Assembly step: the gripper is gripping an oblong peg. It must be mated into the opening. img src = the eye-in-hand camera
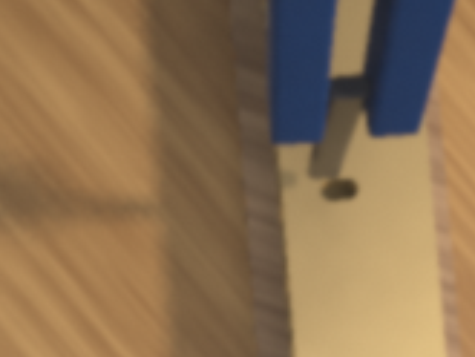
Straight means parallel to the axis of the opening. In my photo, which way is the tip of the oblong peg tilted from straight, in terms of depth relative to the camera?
Away from the camera
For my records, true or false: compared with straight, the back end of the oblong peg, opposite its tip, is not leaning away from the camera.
True
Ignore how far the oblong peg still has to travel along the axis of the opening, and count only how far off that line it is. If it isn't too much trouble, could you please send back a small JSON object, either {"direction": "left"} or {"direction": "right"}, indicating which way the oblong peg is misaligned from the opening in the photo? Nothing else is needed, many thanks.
{"direction": "left"}
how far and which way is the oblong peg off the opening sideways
4.4 mm left
